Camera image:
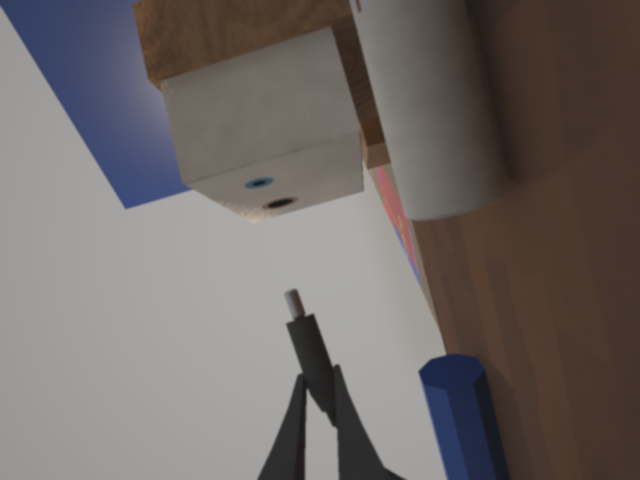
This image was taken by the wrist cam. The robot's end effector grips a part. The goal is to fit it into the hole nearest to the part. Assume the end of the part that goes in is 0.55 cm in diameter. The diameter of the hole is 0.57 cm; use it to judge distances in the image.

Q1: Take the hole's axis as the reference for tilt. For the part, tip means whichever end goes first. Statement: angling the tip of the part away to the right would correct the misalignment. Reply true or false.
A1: true
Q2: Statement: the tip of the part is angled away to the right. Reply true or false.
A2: false
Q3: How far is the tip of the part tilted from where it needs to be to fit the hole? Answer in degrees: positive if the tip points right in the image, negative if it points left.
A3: -5°
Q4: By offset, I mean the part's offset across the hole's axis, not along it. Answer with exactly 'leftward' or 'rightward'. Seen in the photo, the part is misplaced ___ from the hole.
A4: rightward
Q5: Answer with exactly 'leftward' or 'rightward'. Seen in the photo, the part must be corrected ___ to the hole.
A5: leftward
